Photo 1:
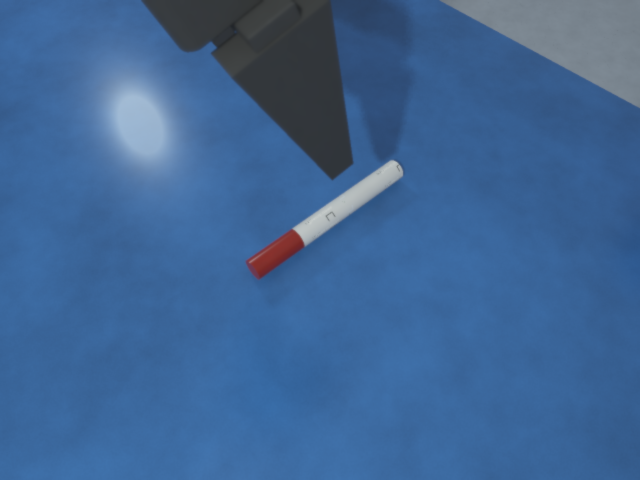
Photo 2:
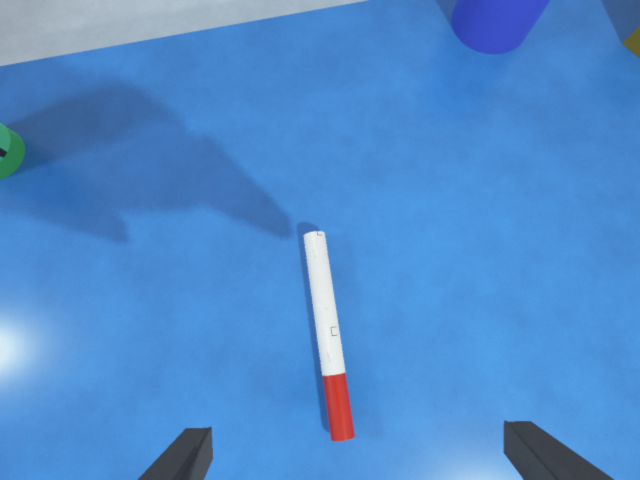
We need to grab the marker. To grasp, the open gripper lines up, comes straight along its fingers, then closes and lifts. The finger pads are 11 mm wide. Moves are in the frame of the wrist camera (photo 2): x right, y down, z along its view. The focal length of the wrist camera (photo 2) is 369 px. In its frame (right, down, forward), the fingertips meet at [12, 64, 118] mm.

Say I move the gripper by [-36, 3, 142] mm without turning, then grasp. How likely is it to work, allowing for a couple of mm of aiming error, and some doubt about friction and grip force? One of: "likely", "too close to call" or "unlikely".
likely

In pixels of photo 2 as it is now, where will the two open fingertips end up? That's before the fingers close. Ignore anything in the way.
[219, 336] and [351, 333]
